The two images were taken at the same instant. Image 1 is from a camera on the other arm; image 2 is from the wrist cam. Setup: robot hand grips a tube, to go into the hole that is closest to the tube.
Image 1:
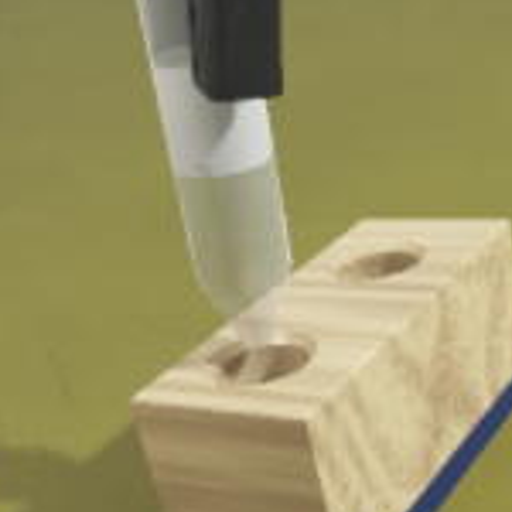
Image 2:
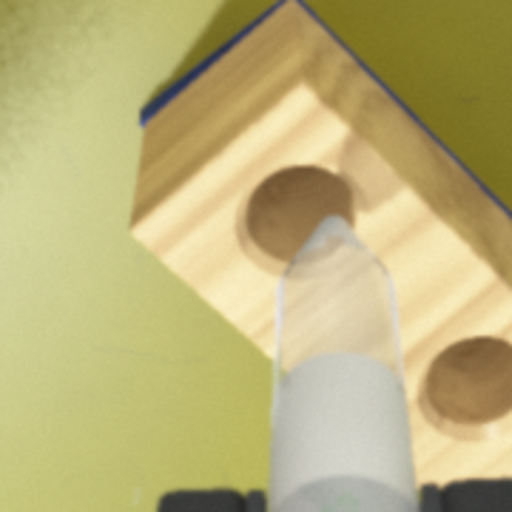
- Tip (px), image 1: (258, 345)
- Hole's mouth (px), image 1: (259, 358)
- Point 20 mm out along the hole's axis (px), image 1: (231, 247)
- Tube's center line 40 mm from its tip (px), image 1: (215, 118)
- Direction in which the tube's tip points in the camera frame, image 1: [0.12, 0.88, 0.47]
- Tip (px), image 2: (333, 227)
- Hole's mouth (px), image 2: (302, 221)
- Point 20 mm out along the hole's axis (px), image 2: (312, 313)
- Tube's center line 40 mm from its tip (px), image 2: (341, 455)
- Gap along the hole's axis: 0.3 mm
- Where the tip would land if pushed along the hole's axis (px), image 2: (333, 226)
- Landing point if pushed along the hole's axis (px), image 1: (258, 346)

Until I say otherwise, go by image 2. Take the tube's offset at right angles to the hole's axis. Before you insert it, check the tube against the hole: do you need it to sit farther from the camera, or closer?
Closer

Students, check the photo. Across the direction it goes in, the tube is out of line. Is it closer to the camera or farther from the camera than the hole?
Farther

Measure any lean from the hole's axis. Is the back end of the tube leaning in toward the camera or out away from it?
away

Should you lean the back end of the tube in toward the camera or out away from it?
toward

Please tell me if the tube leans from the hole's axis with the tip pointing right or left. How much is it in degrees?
Right, 4°

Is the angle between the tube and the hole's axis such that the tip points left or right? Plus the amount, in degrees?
Right, 4°

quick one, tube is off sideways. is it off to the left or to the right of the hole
to the right
